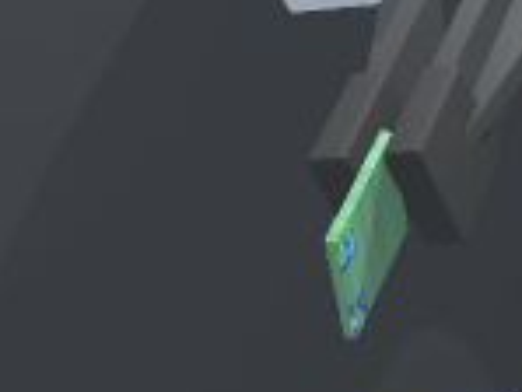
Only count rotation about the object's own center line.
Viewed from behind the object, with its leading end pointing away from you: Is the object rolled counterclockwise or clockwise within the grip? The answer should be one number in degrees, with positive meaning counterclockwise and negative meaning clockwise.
15.8
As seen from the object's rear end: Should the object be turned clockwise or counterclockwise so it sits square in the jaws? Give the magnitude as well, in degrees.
15.8° clockwise
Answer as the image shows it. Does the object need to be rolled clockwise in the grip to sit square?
No
